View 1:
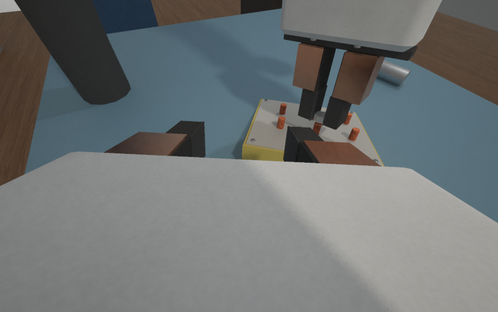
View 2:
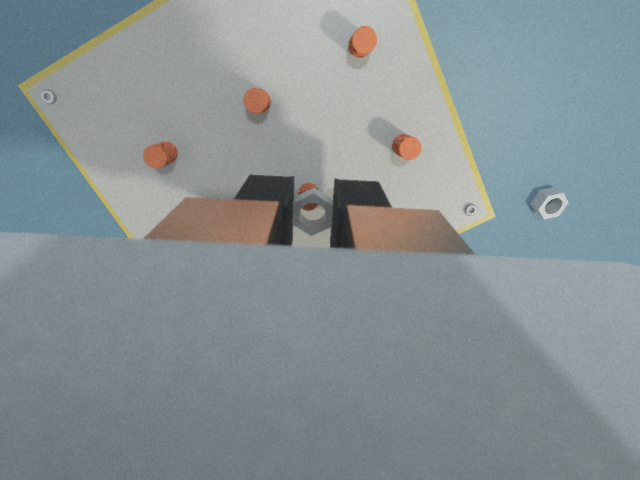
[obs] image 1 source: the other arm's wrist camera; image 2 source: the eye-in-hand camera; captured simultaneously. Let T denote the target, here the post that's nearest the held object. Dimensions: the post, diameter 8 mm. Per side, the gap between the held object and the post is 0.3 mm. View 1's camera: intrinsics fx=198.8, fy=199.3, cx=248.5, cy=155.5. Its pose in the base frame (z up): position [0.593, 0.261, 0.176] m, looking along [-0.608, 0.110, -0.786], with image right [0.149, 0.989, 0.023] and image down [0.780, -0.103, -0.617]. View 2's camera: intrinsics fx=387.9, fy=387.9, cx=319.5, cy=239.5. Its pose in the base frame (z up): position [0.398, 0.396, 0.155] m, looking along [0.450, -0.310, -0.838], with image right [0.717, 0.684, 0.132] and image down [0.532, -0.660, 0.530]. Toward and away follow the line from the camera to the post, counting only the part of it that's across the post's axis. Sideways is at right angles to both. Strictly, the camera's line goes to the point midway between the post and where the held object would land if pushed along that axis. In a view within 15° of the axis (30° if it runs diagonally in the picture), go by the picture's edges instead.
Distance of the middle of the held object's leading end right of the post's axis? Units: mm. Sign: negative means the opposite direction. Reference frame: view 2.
1.6
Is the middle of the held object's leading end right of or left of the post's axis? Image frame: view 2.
Right
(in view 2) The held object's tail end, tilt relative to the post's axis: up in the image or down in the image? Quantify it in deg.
Down, 4°
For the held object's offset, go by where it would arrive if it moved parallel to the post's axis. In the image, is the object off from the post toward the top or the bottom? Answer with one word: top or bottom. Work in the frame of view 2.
bottom
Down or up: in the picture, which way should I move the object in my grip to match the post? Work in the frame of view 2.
up
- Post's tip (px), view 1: x=318, y=123
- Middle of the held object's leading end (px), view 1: x=320, y=120
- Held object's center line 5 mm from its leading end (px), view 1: x=321, y=115
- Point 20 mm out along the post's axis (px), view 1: x=324, y=105
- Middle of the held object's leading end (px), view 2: x=312, y=208
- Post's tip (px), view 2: x=308, y=200
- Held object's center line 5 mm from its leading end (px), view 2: x=312, y=213
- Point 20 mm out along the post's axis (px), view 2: x=307, y=216
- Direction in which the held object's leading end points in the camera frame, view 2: [0.00, -0.41, 0.91]
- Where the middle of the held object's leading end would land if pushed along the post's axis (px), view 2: x=312, y=204
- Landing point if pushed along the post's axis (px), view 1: x=319, y=124
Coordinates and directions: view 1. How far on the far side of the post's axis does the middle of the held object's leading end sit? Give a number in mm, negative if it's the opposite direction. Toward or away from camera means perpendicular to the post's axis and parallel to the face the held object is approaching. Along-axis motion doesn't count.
-1.9
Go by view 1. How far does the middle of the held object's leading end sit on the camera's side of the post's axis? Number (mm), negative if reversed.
1.9
